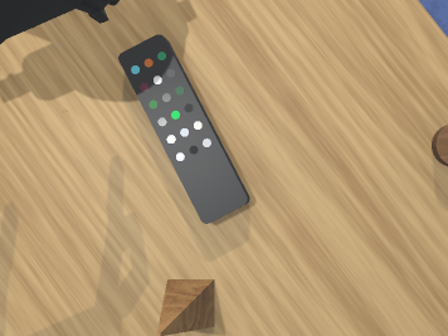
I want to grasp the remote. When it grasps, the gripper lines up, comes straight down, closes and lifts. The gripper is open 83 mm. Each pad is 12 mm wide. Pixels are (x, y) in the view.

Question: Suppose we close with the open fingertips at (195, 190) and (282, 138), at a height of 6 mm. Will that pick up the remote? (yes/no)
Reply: no
